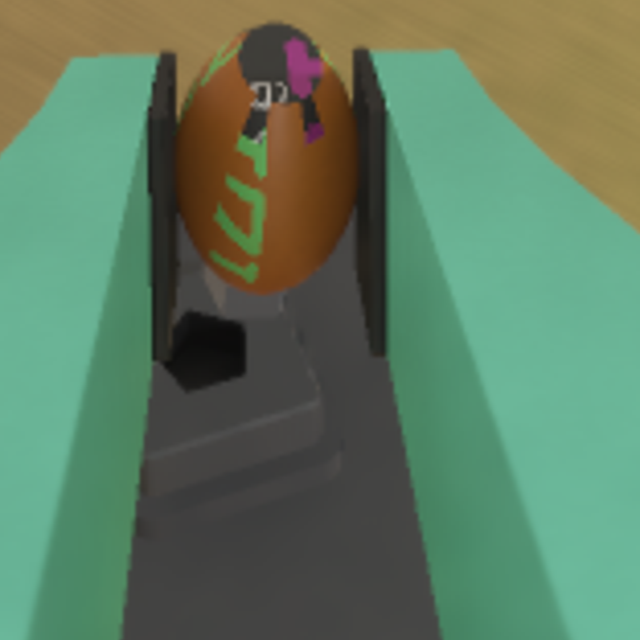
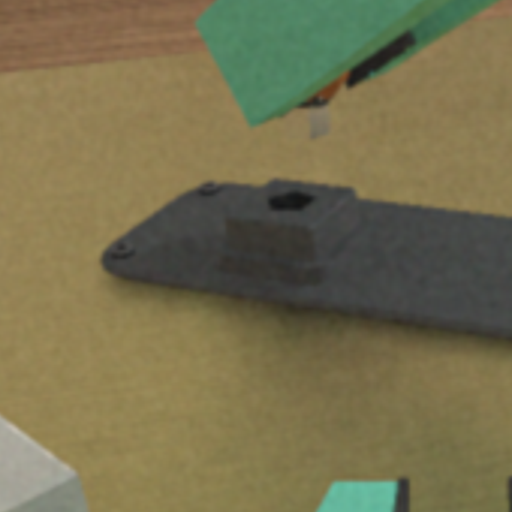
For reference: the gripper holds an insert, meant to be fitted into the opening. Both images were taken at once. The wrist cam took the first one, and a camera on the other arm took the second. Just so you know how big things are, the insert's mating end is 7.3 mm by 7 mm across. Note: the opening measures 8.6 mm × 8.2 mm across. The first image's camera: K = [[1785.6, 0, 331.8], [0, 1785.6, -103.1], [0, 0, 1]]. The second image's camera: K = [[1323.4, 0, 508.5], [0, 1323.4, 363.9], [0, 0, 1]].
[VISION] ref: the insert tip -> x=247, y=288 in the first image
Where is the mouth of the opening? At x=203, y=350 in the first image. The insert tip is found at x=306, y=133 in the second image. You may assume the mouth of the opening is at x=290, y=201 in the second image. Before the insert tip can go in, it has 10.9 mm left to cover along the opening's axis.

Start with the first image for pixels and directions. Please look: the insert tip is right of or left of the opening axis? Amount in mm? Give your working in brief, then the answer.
Bottom at x=247, y=288, opening at x=203, y=350
Gap along the axis ≈ 10.9 mm
Pushed straight in, it lands at x=248, y=365
Its miss has a component of 44.7 px right
Scale that way ≈ 11.56 px/mm
Offset = 44.7 / 11.56 = 3.9 mm
So: Right, 3.9 mm
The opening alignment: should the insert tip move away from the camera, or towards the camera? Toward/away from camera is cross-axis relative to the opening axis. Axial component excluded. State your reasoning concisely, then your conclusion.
The first image: bottom at x=247, y=288, opening at x=203, y=350
The second image: bottom at x=306, y=133, opening at x=290, y=201
Let g be the gap along the axis, d the offset away from the first image's camera, and s the offset to the right in the first image
s ≈ 3.9 mm
In the first image it looks 4.7 mm out along the axis: 0.57 g + 0.82 d - 0.02 s = 4.7
In the second image it looks 10.5 mm out along the axis: 0.92 g + 0.3 d + 0.26 s = 10.5
Solving: g = 10.9 mm, d = -1.7 mm
So: Away
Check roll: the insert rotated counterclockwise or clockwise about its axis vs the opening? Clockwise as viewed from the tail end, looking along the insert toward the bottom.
Clockwise
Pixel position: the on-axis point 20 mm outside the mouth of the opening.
x=196, y=202
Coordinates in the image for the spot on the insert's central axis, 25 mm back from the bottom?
x=279, y=73
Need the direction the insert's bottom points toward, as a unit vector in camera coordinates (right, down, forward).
[-0.12, 0.77, 0.62]
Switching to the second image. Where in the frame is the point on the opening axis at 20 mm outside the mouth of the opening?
x=273, y=85
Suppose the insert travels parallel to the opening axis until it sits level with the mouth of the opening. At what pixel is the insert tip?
x=315, y=195
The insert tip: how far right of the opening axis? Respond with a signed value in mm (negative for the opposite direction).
4.1
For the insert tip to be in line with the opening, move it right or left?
Left
